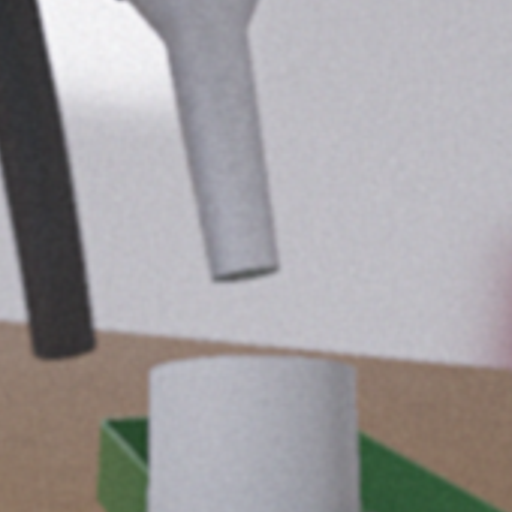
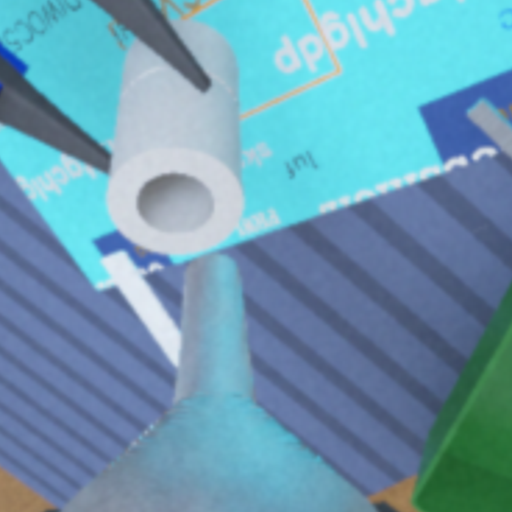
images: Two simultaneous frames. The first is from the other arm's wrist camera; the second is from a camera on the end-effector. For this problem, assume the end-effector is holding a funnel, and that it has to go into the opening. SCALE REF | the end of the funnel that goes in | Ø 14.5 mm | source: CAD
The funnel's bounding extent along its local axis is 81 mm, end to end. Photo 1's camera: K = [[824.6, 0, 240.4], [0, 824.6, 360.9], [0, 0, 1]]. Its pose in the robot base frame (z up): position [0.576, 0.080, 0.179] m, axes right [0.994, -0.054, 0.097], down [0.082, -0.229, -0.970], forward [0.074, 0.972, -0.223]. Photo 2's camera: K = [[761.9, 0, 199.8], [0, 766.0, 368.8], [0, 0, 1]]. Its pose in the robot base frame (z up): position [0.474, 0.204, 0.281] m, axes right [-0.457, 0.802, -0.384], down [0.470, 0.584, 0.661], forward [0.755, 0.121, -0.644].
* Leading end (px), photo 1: (245, 275)
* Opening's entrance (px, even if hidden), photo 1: (252, 372)
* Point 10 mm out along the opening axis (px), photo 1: (251, 307)
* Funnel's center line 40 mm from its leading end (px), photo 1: (206, 42)
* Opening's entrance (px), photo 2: (175, 204)
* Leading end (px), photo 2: (212, 276)
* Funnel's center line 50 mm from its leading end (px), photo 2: (215, 454)
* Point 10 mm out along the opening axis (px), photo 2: (173, 235)
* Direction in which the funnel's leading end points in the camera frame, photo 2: [0.00, -0.67, 0.74]
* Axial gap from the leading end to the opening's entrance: 17.6 mm
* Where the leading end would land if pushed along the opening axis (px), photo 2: (212, 220)
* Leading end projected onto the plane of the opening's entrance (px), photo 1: (246, 381)

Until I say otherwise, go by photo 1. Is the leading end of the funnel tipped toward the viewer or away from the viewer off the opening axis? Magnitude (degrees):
Away, 5°

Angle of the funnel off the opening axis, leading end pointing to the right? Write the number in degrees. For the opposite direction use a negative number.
9

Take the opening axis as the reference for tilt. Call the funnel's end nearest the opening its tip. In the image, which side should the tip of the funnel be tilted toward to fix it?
Left

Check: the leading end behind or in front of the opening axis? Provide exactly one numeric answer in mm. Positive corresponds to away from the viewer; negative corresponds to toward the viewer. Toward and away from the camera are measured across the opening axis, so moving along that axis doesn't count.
9.4

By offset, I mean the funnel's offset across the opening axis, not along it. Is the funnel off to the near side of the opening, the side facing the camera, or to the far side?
far

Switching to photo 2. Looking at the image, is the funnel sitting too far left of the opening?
No

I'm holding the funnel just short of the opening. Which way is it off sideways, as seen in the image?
Right.
